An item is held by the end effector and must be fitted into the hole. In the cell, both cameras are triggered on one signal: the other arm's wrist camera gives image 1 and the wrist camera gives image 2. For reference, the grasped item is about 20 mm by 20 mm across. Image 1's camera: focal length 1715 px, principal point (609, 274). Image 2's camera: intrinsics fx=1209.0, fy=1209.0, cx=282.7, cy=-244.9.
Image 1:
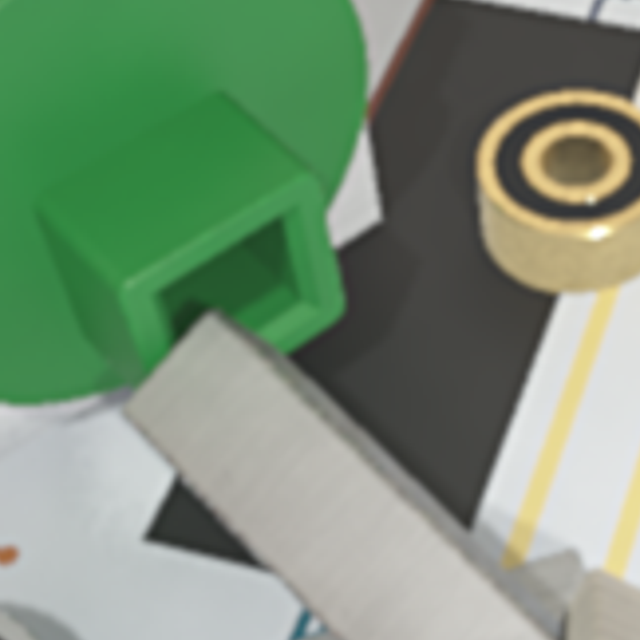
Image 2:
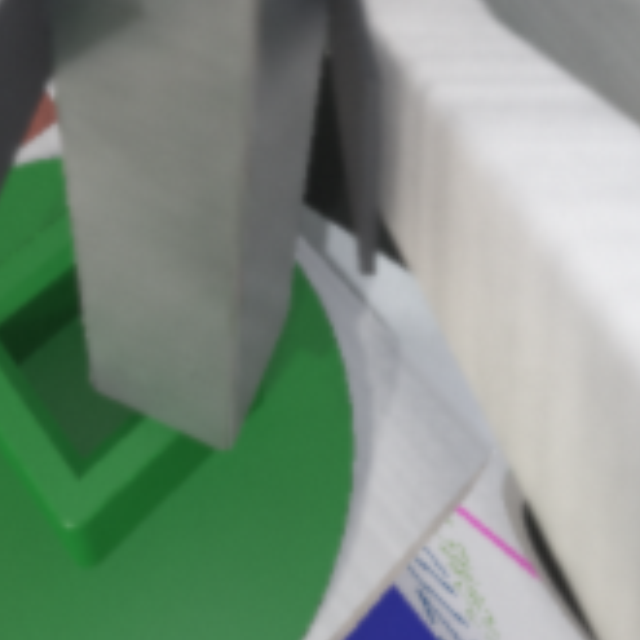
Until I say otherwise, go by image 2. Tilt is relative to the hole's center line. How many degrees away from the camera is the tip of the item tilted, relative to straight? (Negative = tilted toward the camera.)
-3°

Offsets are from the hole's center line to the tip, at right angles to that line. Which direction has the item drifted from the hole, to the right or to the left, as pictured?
It has drifted to the right.

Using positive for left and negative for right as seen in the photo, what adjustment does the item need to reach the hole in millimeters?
+11.8 mm

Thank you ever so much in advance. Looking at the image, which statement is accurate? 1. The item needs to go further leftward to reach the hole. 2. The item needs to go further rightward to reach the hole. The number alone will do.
1

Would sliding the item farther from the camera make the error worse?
No

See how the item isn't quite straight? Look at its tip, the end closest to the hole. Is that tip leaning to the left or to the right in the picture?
Left

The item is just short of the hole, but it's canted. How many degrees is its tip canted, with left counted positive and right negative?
+2°

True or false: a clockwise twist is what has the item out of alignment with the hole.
False

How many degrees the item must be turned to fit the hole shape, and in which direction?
25° clockwise

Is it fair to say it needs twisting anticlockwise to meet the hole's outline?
No
